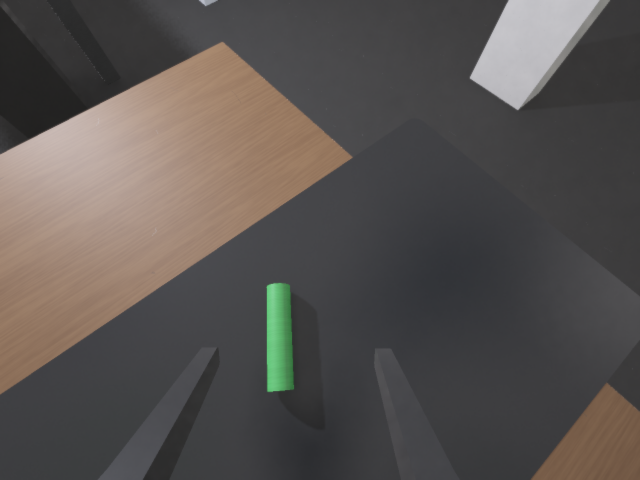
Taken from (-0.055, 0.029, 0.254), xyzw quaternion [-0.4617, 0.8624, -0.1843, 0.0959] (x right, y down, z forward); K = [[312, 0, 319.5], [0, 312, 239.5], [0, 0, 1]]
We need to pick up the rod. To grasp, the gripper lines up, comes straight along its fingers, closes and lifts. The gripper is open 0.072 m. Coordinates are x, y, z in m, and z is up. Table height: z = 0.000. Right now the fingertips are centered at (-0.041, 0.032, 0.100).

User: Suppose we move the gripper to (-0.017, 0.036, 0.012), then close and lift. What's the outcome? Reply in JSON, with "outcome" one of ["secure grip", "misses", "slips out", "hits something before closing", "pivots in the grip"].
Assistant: {"outcome": "secure grip"}
